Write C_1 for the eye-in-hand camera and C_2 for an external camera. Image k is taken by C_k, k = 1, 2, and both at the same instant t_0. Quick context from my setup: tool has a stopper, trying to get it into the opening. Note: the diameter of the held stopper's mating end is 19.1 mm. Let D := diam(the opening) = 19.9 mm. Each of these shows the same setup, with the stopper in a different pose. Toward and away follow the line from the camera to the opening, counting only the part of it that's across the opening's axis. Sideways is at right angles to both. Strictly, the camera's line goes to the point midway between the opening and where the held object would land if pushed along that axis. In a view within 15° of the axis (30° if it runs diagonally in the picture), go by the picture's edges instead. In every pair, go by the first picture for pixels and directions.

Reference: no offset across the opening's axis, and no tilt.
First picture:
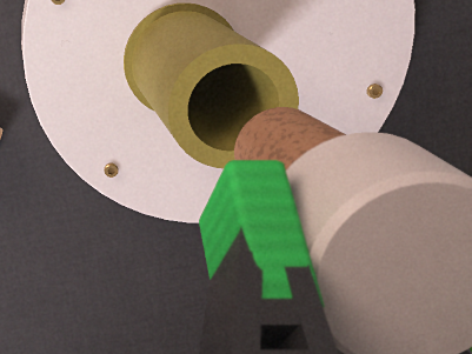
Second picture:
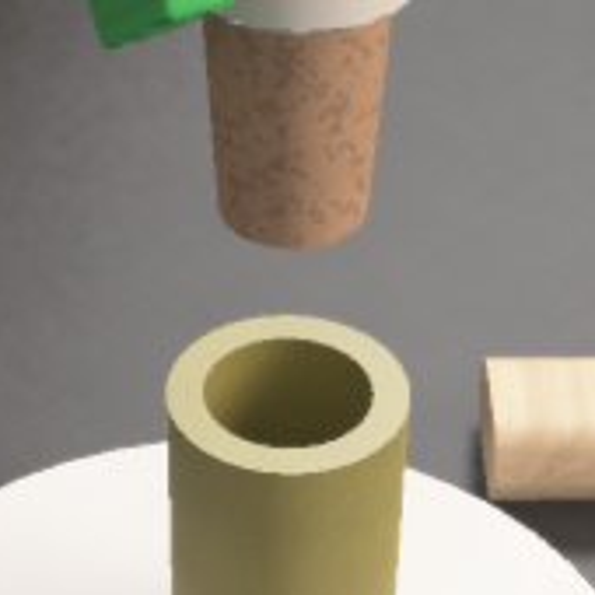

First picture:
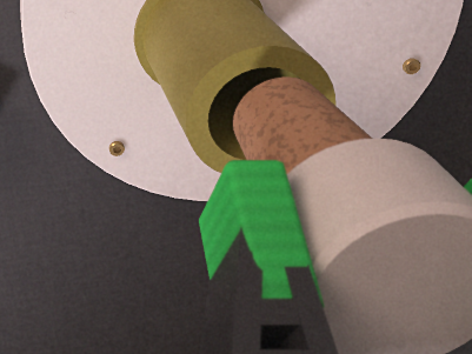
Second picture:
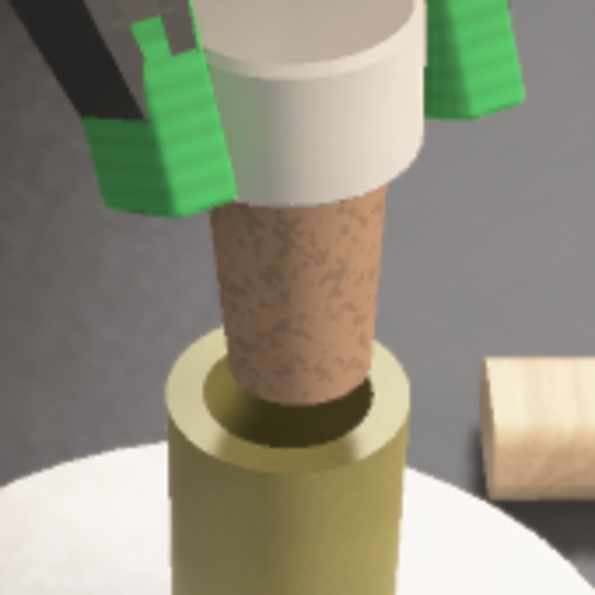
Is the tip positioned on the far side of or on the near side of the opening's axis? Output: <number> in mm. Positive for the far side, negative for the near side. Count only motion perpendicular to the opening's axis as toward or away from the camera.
-2.1
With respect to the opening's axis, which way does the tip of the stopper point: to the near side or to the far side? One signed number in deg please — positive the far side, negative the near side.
-3
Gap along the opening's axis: 7.0 mm
